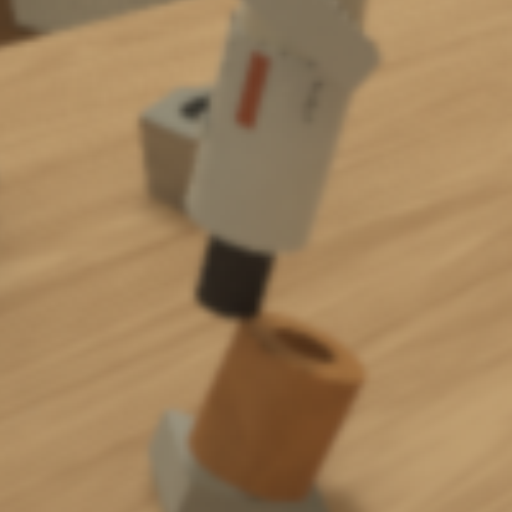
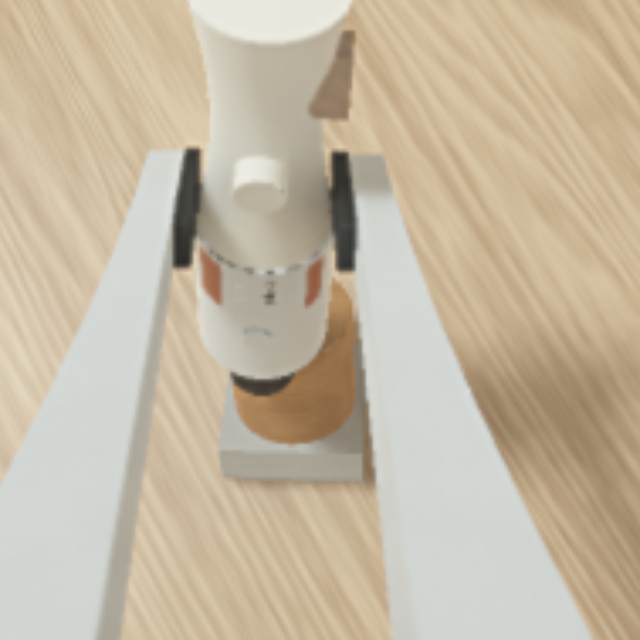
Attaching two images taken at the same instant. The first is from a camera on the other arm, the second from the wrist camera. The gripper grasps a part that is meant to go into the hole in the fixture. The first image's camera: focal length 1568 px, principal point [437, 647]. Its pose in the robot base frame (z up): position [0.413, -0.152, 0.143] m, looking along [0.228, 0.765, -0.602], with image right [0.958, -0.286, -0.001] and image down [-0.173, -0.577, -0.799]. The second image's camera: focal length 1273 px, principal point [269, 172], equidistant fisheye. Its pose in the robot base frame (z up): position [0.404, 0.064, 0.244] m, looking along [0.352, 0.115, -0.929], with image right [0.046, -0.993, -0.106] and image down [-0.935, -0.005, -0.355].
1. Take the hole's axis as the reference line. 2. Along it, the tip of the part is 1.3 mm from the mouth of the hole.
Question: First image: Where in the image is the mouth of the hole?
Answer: [305, 344]
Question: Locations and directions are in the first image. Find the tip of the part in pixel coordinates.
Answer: [227, 303]
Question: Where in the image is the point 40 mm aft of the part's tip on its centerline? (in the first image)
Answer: [289, 70]
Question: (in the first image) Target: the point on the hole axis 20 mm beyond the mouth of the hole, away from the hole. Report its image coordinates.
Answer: [355, 238]
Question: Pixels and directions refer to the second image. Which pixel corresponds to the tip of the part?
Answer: [262, 368]
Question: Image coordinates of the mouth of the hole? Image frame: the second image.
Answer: [287, 311]
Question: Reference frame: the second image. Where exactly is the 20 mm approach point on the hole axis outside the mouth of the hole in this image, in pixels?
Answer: [279, 231]
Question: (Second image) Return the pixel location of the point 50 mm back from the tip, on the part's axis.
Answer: [265, 192]
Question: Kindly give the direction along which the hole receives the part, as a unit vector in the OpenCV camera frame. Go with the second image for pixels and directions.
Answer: [0.07, 0.75, 0.66]
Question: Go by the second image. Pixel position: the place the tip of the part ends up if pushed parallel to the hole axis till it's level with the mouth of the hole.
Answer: [262, 373]
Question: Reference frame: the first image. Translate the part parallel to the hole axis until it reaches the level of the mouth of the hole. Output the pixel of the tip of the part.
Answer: [224, 310]
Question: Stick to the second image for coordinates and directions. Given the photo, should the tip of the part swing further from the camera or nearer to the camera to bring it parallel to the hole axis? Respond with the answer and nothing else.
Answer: nearer
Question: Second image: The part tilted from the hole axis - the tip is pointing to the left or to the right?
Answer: left
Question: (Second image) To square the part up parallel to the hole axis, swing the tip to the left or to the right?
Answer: right
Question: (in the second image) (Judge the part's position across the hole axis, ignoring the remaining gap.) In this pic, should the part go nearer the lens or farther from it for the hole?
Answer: Farther
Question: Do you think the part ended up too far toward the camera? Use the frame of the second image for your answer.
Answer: Yes
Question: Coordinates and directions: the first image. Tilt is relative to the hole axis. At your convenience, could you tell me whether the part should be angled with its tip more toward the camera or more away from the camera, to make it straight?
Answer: Toward
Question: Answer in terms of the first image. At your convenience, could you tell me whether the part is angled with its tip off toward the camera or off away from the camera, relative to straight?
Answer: Away
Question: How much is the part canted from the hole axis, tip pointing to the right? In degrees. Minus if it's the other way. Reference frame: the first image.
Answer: +8
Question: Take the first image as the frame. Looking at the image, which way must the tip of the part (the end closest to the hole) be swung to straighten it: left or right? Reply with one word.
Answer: left
